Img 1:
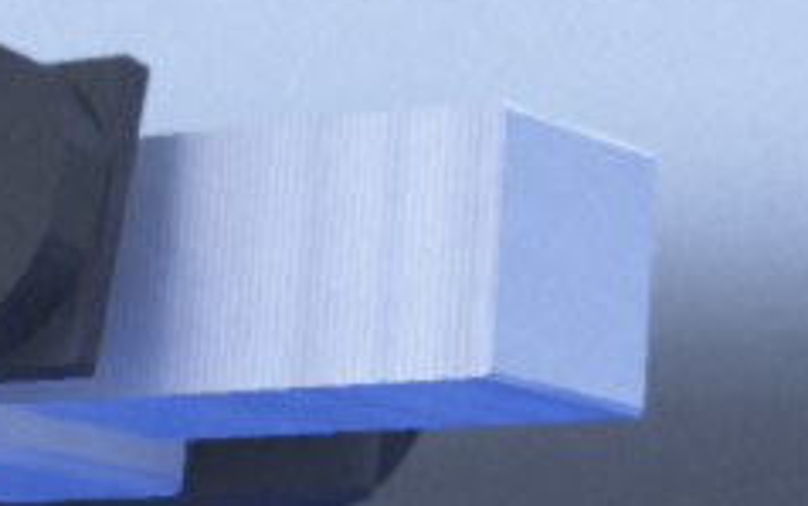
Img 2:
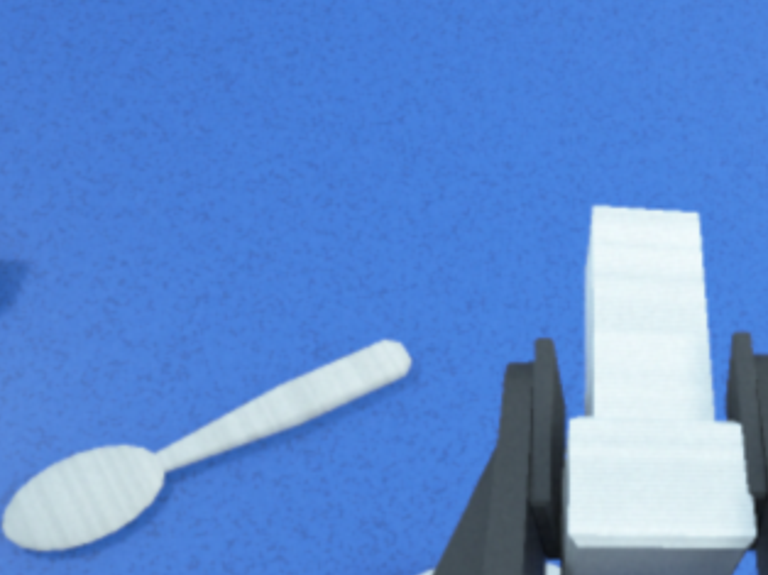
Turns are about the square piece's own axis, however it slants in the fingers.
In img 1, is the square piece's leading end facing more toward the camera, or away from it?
Toward

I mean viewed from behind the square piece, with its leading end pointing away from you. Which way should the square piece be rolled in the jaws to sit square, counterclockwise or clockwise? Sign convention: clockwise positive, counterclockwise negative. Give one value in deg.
-8

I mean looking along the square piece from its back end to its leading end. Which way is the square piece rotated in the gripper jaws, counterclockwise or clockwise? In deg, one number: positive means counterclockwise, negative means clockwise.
-8
